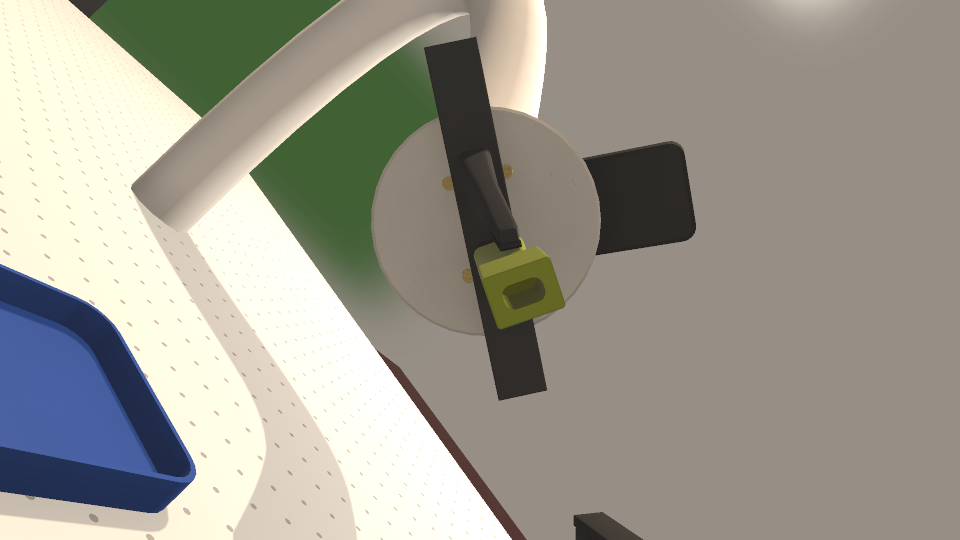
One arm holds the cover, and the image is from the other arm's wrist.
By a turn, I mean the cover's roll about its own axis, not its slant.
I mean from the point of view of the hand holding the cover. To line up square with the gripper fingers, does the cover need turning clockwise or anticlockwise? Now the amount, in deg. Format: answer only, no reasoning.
7 deg anticlockwise
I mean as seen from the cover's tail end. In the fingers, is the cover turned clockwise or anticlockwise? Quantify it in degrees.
7 deg clockwise
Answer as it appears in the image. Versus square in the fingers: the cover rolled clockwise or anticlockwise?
anticlockwise
